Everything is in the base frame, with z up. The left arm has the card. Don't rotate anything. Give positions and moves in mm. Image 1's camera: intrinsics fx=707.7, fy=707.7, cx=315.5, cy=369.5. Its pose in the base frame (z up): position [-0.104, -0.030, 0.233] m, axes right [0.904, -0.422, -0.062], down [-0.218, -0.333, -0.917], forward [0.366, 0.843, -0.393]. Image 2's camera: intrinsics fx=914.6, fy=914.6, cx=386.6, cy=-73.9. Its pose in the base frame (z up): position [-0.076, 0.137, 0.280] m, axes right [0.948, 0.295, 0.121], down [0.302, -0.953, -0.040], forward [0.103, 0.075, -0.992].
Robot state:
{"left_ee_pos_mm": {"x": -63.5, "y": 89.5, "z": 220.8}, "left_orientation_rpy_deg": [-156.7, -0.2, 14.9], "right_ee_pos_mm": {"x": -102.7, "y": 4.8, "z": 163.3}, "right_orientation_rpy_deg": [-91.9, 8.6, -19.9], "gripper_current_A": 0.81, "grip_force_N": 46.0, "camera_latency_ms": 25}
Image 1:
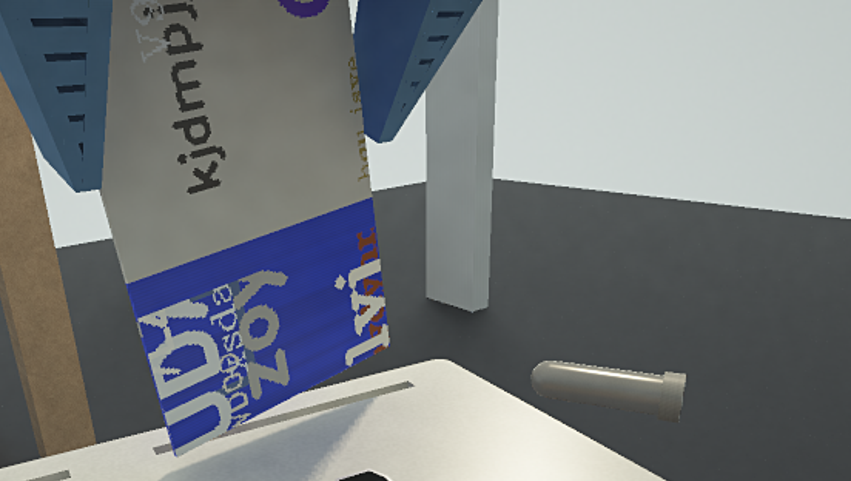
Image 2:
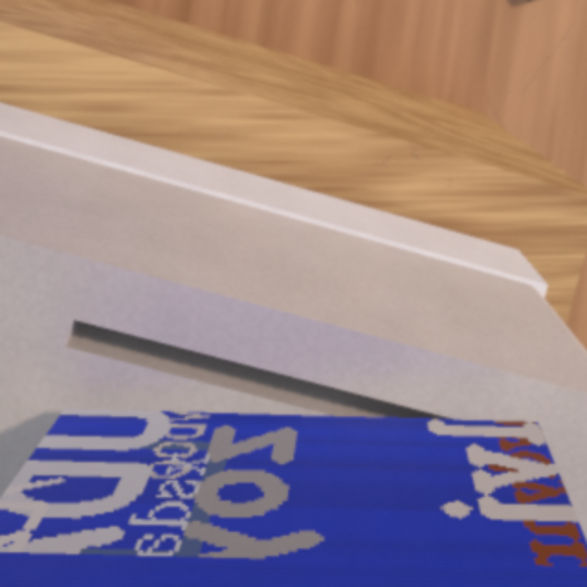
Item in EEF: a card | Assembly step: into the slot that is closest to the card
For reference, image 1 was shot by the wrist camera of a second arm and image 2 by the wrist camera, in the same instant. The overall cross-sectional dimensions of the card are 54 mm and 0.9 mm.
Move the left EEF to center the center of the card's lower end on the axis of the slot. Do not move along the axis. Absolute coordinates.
{"x": -63.7, "y": 90.2, "z": 220.8}
